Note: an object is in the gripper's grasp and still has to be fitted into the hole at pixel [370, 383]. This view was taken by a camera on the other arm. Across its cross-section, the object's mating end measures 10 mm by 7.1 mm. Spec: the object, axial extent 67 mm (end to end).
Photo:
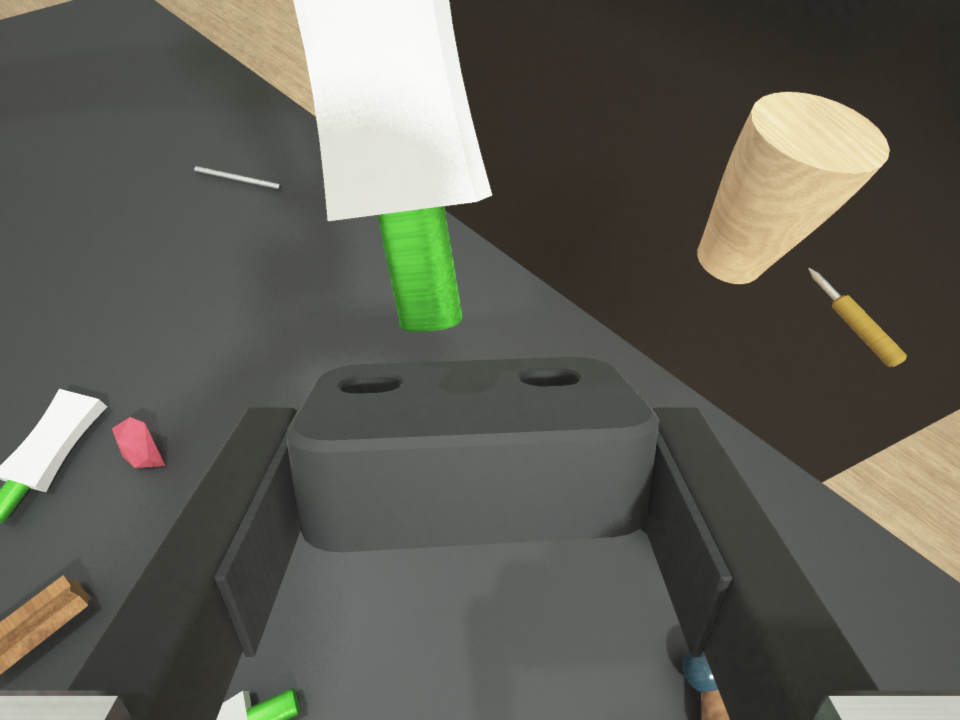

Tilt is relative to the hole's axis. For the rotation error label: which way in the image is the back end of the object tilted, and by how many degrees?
Left, 7.7°
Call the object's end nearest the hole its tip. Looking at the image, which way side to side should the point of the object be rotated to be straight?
Left
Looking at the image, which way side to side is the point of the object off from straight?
Right
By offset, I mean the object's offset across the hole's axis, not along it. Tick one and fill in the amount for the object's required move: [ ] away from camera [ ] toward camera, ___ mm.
Away from camera, 14.1 mm
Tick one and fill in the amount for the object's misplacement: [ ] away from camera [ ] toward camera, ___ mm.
Toward camera, 14.1 mm
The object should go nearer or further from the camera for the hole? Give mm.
Further, 14.1 mm.
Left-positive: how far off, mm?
-11.1 mm
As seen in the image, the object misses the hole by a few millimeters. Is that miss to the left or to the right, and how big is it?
To the right, 11.1 mm
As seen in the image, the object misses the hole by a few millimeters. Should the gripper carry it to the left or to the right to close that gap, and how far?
To the left, 11.1 mm
